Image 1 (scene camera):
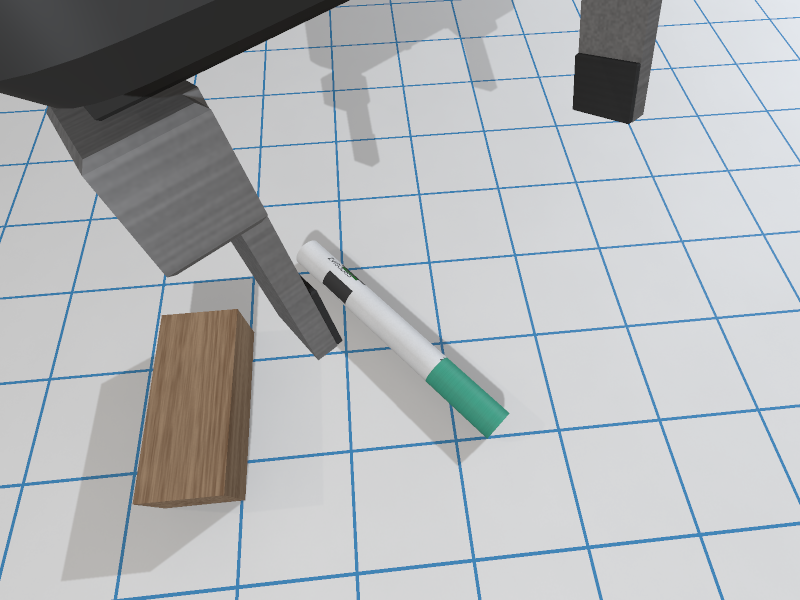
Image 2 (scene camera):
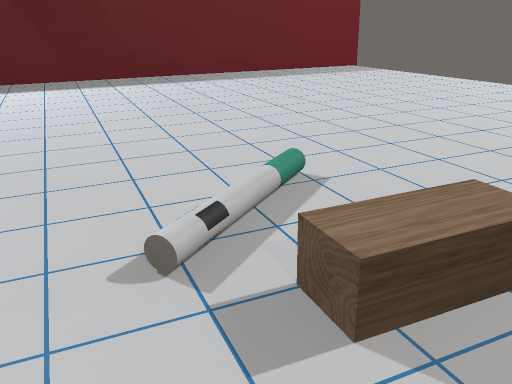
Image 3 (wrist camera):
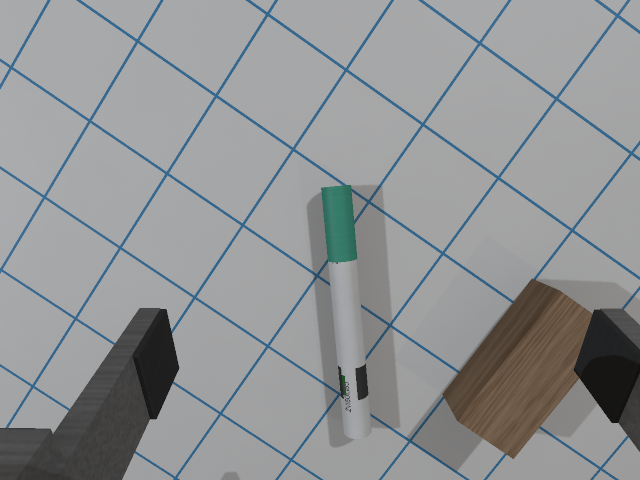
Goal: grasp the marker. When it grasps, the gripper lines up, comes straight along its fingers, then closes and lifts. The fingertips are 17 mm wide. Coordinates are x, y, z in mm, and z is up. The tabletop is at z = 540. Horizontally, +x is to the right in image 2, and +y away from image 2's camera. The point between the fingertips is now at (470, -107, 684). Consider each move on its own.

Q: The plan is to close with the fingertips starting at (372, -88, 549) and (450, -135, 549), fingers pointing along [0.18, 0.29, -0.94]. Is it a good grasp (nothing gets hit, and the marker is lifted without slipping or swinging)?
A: No

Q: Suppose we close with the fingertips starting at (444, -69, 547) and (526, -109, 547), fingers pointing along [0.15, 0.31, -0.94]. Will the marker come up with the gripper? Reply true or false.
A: true

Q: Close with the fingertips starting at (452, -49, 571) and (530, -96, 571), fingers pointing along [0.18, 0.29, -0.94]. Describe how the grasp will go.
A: The fingers miss it, and close on air.
